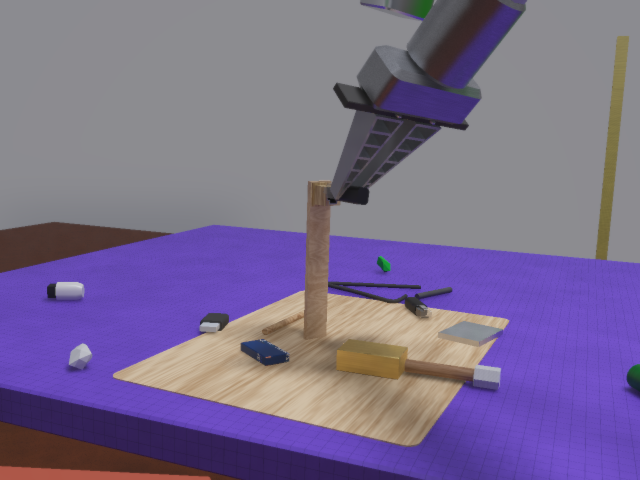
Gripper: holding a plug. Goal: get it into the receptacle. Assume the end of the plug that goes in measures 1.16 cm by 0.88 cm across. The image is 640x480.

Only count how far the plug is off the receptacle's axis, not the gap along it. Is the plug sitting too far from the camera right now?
No
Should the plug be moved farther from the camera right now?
Yes
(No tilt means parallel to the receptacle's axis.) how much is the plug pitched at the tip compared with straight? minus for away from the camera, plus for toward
-5°
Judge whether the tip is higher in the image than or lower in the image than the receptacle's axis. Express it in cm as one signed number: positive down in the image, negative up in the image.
-0.4
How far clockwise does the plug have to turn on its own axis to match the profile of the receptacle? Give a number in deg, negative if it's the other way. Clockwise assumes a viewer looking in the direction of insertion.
-6
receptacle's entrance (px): (333, 196)
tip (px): (329, 190)
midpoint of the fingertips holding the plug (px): (341, 195)
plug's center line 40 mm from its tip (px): (356, 195)
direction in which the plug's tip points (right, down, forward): [-0.52, -0.15, 0.84]
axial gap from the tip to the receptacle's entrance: 0.1 cm
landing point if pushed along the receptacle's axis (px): (328, 190)
